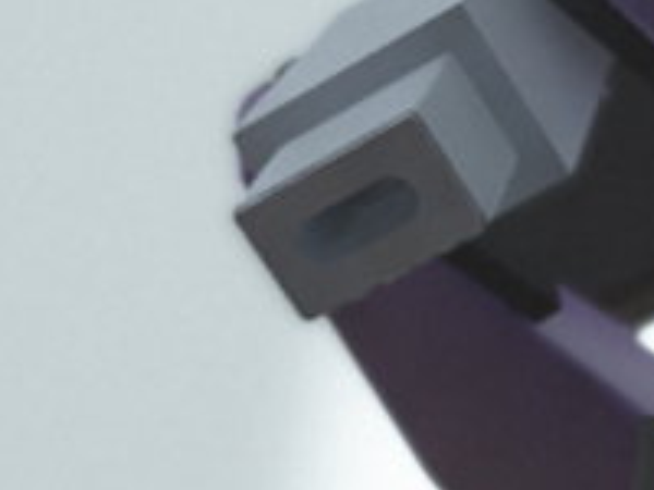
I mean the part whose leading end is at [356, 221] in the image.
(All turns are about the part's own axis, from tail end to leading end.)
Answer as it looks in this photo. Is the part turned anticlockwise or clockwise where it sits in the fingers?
clockwise

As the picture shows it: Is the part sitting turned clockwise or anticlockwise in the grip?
clockwise

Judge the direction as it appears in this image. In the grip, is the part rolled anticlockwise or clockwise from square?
clockwise
